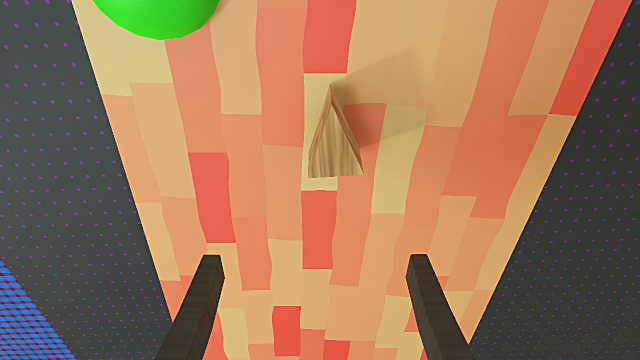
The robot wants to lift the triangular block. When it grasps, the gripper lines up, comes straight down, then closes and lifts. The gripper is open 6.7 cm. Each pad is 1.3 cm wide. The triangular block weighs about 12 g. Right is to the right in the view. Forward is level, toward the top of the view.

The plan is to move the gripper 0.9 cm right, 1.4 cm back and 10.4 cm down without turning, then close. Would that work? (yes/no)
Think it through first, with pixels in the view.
Open fingertips: (275, 151) and (386, 151)
Their height above the table: 0.7 cm
Way in: clear.
The fingers overlap it by 2.1 cm from their tips.
Width at the pads: 3.1 cm
Once gripped, the pads press on it head-on.
Weight: about 12 g
Center of mass: (333, 141), 1.2 cm horizontally from the middle of where it's gripped
The pads can hold that.
Answer: yes
